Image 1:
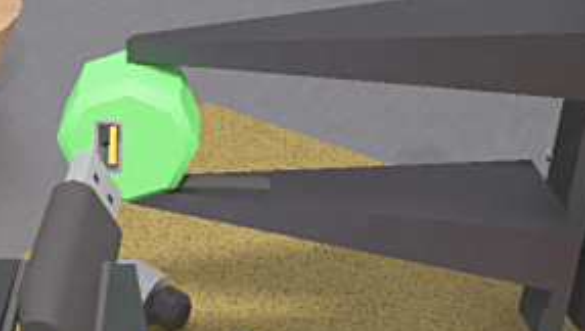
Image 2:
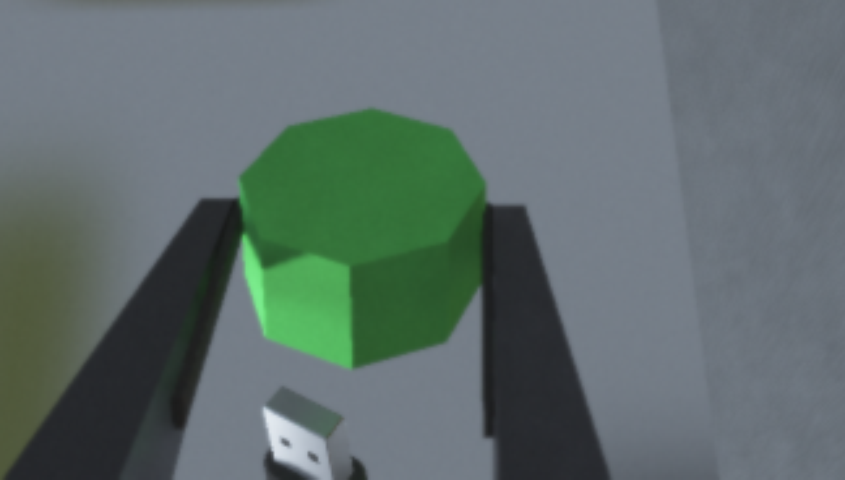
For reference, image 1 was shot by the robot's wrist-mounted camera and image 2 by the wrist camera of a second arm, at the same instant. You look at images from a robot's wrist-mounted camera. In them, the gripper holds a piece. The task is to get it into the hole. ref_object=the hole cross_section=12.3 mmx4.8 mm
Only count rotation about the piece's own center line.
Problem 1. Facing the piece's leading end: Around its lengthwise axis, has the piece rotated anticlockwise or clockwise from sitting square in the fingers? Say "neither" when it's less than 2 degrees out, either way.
Clockwise
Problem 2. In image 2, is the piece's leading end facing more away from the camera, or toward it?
Toward
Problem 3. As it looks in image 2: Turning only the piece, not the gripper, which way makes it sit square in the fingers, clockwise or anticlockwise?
Anticlockwise
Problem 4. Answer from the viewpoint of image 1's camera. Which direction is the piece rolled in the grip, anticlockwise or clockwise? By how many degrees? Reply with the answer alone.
30.8 degrees anticlockwise
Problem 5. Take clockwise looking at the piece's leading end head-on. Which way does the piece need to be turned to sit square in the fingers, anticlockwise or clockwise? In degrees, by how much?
30.8 degrees anticlockwise
